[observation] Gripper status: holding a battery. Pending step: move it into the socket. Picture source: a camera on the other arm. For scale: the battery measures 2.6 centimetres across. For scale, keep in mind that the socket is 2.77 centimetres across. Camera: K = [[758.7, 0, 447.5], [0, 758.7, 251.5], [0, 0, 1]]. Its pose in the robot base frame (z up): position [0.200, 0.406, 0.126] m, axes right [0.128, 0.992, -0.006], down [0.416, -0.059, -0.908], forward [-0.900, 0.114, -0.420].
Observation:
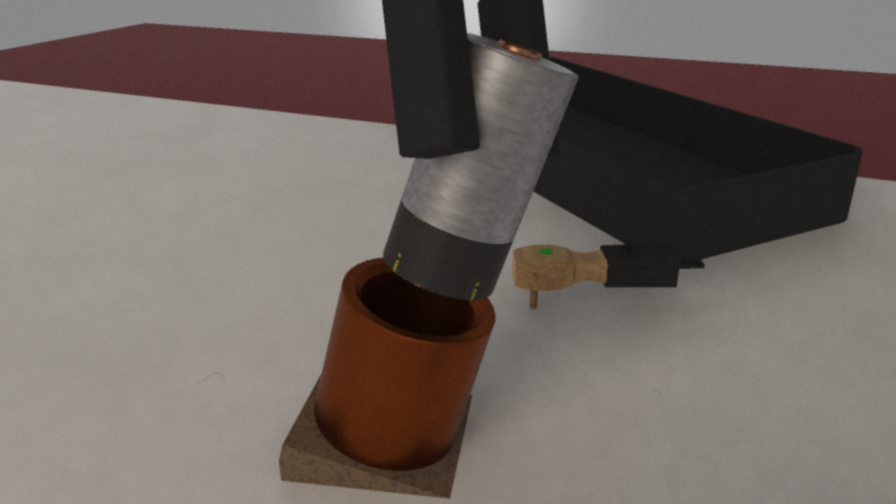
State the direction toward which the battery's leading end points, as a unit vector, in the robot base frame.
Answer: [0.02, -0.34, -0.94]

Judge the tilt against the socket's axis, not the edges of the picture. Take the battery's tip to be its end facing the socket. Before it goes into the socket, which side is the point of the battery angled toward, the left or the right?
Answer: It's angled toward the left.

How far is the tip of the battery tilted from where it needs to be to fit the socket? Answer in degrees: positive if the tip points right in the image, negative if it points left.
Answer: -4°

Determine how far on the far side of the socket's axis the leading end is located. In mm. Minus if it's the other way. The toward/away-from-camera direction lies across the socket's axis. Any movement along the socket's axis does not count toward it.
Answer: -5

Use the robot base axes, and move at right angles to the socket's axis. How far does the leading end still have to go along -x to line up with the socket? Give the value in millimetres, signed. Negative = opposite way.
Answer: 6

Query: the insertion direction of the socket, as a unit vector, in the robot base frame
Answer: [-0.07, -0.25, -0.97]

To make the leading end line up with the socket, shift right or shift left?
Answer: Left

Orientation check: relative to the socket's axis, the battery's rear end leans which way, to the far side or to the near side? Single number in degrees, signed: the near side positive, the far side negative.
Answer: -7

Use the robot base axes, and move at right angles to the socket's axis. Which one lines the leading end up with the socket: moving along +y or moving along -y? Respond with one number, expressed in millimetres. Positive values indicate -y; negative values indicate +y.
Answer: 1

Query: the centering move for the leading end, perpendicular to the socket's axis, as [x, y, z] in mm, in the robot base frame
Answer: [-5.6, -0.9, 0.7]
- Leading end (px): x=438, y=271
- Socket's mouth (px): x=420, y=296
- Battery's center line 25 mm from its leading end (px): x=476, y=168
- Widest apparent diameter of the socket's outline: 118 px
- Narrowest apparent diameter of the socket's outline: 59 px
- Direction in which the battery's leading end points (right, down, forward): [-0.33, 0.88, 0.34]
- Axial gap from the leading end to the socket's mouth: 10 mm
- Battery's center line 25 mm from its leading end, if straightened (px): x=467, y=169
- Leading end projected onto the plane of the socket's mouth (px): x=426, y=310
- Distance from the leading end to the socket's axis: 6 mm
